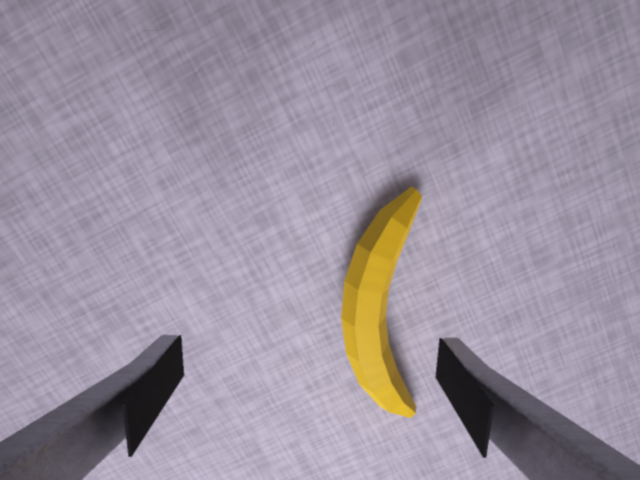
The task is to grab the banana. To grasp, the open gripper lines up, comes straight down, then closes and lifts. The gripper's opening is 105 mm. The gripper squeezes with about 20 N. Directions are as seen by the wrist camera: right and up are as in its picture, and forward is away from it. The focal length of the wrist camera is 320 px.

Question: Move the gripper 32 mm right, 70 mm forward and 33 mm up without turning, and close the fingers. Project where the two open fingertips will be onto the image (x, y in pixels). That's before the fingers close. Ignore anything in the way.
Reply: (281, 263) and (446, 266)

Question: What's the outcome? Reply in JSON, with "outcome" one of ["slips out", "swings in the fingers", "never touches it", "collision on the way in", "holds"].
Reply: {"outcome": "holds"}
